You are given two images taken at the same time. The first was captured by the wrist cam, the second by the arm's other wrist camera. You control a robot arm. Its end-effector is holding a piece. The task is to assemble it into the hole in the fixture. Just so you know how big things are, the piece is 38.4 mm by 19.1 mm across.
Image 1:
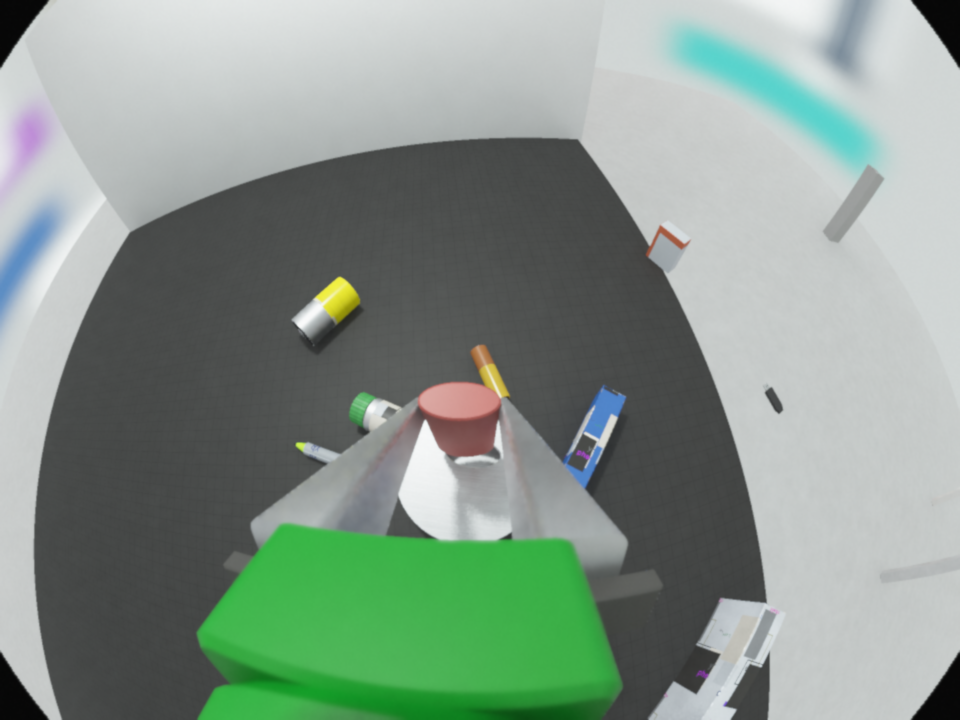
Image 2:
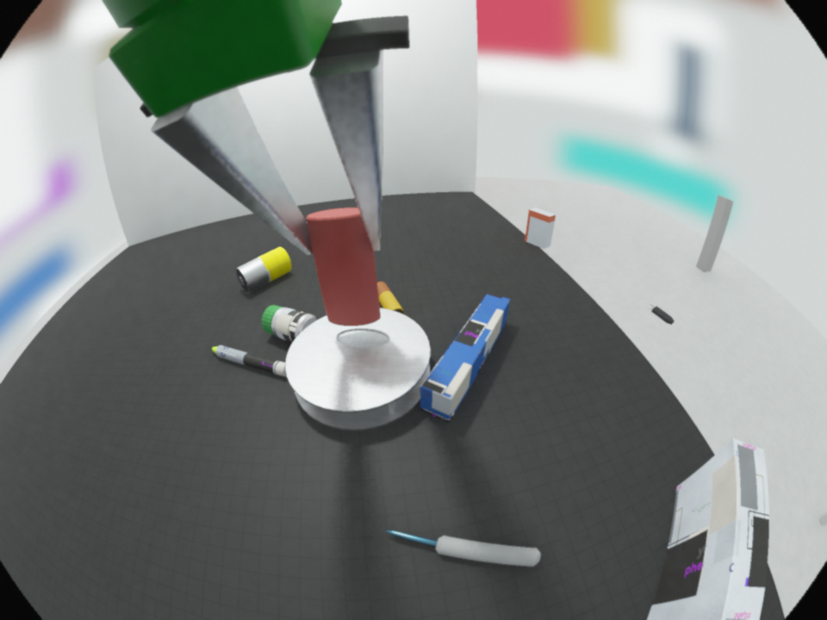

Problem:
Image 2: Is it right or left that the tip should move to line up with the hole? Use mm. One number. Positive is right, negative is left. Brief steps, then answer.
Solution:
Tip at (354, 318), hole at (362, 337)
Gap along the axis ≈ 14.9 mm
Pushed straight in, it lands at (357, 334)
Its miss has a component of 4.9 px left
Scale that way ≈ 1.37 px/mm
Offset = 4.9 / 1.37 = 3.6 mm
Answer: 3.6
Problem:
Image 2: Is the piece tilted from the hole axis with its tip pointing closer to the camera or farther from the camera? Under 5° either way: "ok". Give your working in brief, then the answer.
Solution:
If it were straight, the piece would be seen about 54° from end-on
It's seen about 54° from end-on
Its top leans 54 - 54 = 0°
Answer: ok
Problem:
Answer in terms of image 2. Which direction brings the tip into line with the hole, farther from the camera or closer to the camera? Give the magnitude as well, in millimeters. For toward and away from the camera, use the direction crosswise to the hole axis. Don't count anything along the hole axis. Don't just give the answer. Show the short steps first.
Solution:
Image 2: tip at (354, 318), hole at (362, 337)
Image 1: tip at (465, 443), hole at (472, 453)
Let g be the gap along the axis, d the offset away from image 2's camera, and s the offset to the right in image 2
s ≈ -3.6 mm
In image 2 it looks 13.9 mm out along the axis: 0.76 g + 0.64 d + 0.01 s = 13.9
In image 1 it looks 6.7 mm out along the axis: 0.23 g + 0.96 d + 0.16 s = 6.7
Solving: g = 15.0 mm, d = 4.0 mm
Answer: Closer, 4.0 mm
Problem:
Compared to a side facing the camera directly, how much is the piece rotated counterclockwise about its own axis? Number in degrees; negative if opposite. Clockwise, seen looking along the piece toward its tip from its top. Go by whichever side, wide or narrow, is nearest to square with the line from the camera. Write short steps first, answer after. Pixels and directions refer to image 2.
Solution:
Across its tip, its midline runs from (329, 319) to (379, 318)
Square to the camera, that would run from (329, 323) to (378, 314)
So it's rolled about 15° clockwise
Answer: -15
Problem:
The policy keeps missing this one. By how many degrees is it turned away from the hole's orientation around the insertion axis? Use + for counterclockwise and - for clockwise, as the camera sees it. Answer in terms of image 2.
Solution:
7°
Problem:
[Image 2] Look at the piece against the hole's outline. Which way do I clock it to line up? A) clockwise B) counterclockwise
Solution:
A
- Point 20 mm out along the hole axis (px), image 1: (472, 446)
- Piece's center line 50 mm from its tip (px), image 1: (461, 419)
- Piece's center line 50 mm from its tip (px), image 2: (343, 254)
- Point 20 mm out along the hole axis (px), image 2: (358, 315)
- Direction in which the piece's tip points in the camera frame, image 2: [0.03, 0.81, 0.59]
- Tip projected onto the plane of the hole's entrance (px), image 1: (466, 449)
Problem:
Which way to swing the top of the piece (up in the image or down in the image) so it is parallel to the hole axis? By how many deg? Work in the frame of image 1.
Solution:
0°
